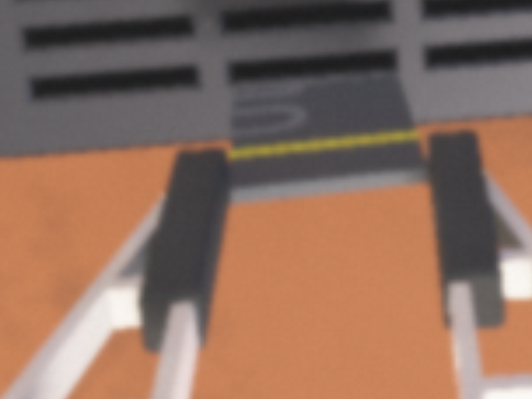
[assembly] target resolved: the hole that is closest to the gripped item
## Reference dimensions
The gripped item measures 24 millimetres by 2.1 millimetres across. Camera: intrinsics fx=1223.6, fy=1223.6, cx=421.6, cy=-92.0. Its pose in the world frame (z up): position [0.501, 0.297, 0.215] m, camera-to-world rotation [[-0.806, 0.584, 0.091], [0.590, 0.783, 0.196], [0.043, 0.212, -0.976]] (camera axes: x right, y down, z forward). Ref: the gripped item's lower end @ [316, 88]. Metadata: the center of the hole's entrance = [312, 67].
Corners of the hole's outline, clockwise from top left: [228, 64], [394, 51], [395, 70], [230, 83]
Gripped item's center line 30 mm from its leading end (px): [329, 179]
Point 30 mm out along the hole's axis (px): [301, 147]
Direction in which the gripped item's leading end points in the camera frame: [-0.13, -0.22, 0.97]
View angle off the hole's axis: 20°
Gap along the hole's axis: 7.1 mm
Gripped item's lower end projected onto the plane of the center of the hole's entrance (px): [318, 72]
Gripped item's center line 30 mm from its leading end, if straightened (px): [306, 177]
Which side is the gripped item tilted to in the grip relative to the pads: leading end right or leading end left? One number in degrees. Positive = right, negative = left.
-5
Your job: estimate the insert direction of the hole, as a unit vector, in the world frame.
[0.00, 0.00, -1.00]
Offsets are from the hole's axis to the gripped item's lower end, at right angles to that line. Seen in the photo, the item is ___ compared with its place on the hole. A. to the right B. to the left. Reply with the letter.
A
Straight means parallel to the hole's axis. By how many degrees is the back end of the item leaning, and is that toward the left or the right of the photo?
5°, toward the right.
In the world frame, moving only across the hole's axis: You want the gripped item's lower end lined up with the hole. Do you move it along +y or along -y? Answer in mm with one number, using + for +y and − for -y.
-1.2
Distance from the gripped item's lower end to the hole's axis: 1.3 mm
